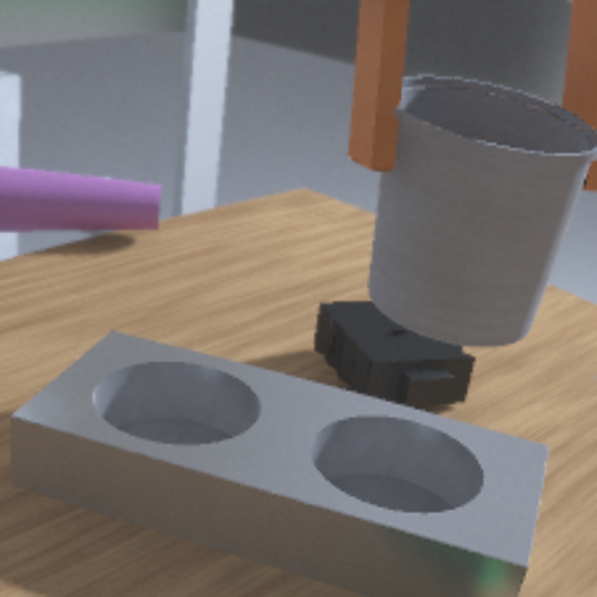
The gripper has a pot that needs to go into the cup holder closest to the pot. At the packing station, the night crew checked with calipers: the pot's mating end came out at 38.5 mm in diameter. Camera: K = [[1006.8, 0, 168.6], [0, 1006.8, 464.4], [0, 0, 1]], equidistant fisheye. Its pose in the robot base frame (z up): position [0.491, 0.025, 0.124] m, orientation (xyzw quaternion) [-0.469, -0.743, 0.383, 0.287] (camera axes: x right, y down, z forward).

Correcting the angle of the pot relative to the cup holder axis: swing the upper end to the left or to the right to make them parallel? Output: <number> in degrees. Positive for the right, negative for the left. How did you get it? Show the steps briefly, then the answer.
Leading end at (450, 302)
30 mm back along its center line: (479, 180)
If it were straight, that would be at (475, 176)
The difference has a component of 4.8 px to the right
At about 4.66 px/mm, that's 4.8 / 4.66 = 1.0 mm
Its upper end leans asin(1.0 / 30) = 2° that way, so its leading end points to the left
=> -2
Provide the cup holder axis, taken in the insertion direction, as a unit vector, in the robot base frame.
[0.00, 0.00, -1.00]
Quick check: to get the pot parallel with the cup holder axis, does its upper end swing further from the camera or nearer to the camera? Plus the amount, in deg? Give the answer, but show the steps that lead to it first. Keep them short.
If it were straight, the pot would be seen about 69° from end-on
It's seen about 64° from end-on
Its upper end leans 69 - 64 = 5° nearer to the camera, so its leading end points further from the camera
=> 5° further
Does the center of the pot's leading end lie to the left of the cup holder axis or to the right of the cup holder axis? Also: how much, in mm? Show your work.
Leading end at (450, 302), cup holder at (397, 461)
Gap along the axis ≈ 43.4 mm
Pushed straight in, it lands at (415, 463)
Its miss has a component of 17.4 px to the right
Scale that way ≈ 4.04 px/mm
Offset = 17.4 / 4.04 = 4.3 mm
=> 4.3 mm right
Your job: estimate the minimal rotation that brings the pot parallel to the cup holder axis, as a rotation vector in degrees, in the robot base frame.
[2, -5, 0]
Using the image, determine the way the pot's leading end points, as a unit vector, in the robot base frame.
[-0.08, -0.04, -1.00]
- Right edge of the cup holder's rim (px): (483, 481)
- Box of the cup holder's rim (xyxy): [310, 416, 484, 512]
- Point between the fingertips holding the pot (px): (479, 175)
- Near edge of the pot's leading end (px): (442, 341)
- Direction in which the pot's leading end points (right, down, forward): [-0.07, 0.78, 0.62]
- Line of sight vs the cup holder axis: 59°
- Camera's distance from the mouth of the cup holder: 24.9 cm
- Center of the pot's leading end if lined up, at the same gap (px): (431, 299)
